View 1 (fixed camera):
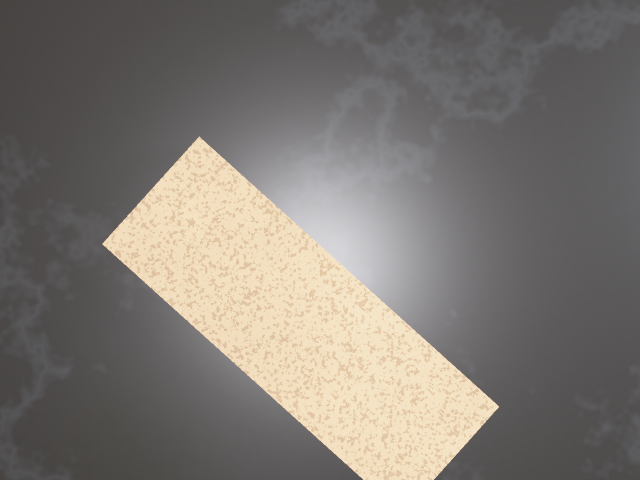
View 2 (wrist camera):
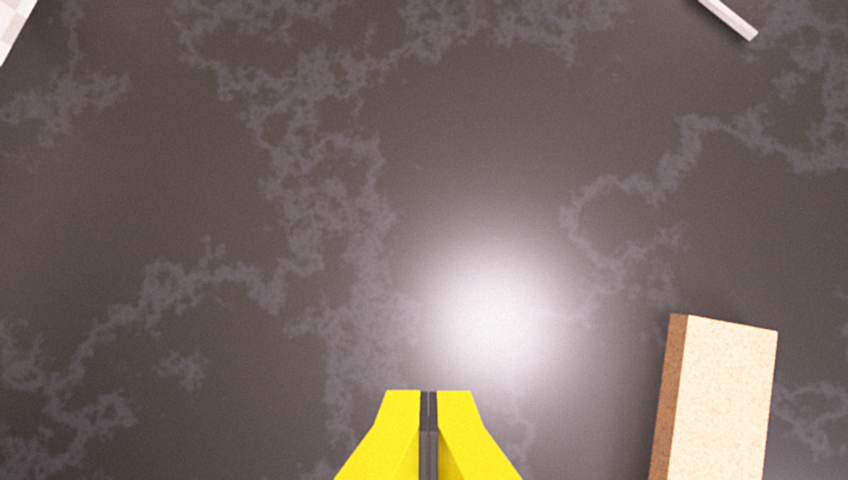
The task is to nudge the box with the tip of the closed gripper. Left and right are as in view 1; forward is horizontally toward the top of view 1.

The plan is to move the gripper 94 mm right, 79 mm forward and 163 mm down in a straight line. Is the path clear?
No
